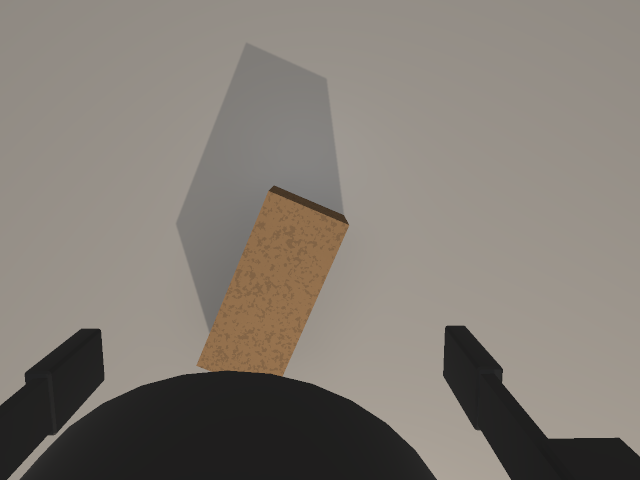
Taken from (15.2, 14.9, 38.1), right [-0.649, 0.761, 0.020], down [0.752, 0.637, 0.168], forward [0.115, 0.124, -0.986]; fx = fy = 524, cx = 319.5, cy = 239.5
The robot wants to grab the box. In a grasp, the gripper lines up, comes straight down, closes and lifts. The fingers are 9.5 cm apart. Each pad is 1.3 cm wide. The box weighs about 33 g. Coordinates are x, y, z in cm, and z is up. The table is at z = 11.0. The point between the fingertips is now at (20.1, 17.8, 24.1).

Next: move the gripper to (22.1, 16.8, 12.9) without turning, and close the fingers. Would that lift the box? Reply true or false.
true

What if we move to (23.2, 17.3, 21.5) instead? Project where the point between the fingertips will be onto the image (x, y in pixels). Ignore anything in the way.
(209, 384)
